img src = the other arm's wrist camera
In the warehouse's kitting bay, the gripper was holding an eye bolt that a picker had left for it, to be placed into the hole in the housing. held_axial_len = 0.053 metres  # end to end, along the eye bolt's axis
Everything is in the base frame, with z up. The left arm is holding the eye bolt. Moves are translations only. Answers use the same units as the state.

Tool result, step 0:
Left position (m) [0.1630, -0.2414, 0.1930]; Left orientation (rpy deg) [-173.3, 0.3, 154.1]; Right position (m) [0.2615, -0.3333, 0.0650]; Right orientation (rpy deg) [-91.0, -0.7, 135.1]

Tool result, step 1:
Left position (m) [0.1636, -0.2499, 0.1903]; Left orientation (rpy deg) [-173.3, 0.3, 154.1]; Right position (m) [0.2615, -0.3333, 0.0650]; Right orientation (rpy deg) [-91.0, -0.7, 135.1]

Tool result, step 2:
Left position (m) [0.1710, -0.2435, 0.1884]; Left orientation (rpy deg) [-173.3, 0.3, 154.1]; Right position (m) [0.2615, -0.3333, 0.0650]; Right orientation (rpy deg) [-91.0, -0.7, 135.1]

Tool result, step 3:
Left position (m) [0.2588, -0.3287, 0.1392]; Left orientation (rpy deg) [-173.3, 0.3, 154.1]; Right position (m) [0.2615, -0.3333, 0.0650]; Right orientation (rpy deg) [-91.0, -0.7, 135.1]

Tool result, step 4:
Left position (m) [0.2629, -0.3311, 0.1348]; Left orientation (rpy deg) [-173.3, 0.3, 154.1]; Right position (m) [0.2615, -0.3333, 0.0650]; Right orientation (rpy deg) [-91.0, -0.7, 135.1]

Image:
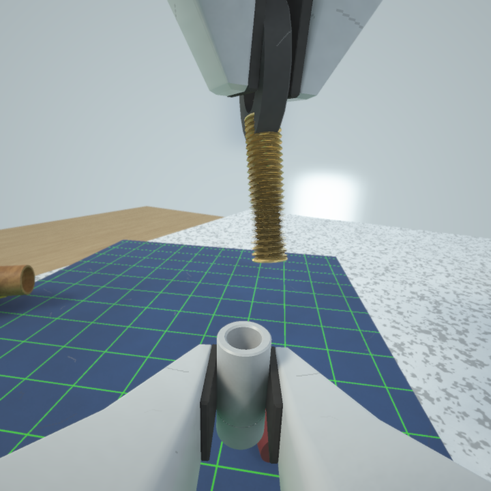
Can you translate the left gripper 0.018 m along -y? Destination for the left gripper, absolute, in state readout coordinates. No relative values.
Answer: [0.2629, -0.3491, 0.1348]
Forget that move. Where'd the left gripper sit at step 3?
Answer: [0.2588, -0.3287, 0.1392]
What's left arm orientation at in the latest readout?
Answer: [-173.3, 0.3, 154.1]
